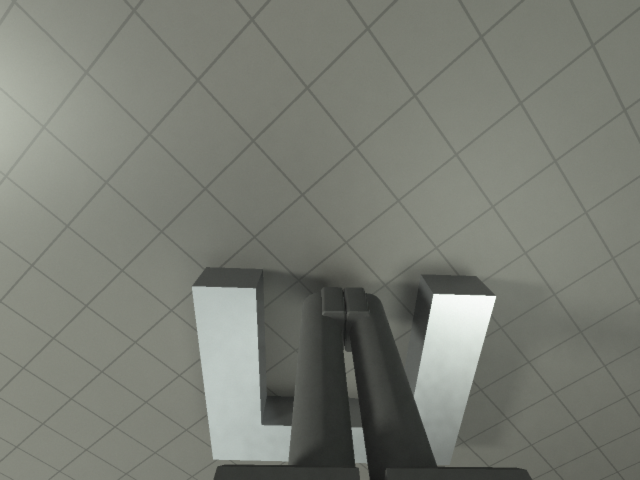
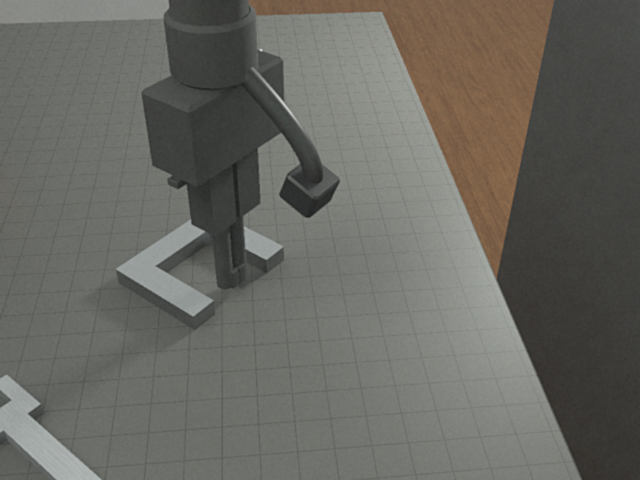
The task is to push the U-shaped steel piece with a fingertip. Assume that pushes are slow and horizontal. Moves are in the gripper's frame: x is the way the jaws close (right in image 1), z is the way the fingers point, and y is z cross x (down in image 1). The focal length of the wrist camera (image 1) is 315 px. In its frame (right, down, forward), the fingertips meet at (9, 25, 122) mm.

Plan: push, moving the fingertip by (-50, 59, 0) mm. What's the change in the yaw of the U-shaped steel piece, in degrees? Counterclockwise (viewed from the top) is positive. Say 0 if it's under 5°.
33

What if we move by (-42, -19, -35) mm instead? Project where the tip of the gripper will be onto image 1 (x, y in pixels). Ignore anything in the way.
(190, 314)

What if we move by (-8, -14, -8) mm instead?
(321, 283)

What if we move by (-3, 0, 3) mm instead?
(333, 301)
